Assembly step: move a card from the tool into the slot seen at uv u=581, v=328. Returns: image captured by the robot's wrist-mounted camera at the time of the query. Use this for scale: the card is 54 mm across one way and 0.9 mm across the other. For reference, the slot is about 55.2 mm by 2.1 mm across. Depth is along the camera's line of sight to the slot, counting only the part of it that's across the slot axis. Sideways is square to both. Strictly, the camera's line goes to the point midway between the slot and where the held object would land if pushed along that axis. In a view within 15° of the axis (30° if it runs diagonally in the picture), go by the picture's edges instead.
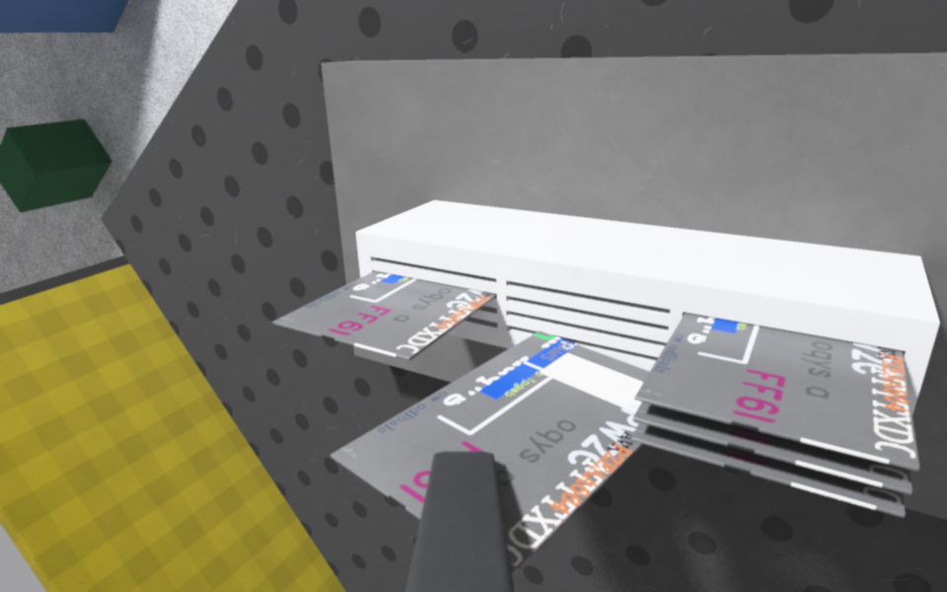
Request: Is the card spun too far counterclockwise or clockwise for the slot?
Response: Clockwise
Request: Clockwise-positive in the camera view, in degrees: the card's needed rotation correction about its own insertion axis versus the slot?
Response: -2°
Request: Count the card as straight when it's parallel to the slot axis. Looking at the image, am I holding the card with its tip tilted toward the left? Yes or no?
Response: No
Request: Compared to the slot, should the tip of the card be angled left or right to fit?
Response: Left.
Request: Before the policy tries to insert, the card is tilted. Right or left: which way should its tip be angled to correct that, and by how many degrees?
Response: Left, 10 degrees
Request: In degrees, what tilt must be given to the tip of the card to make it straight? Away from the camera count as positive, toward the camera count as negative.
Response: +6°
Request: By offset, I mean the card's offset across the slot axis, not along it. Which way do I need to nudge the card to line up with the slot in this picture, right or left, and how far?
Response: Left, 13.2 mm
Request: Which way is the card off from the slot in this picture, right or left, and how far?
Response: Right, 13.2 mm
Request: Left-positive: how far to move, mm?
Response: 13.2 mm
